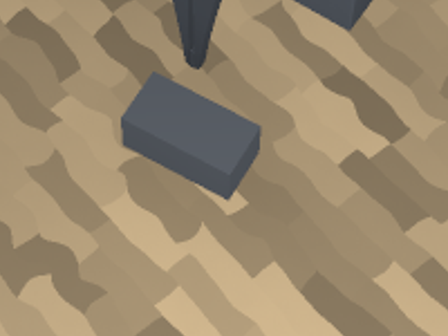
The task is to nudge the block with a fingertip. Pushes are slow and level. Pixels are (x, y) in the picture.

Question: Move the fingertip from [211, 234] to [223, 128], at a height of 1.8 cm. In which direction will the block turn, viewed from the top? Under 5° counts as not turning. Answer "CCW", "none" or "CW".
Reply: CCW
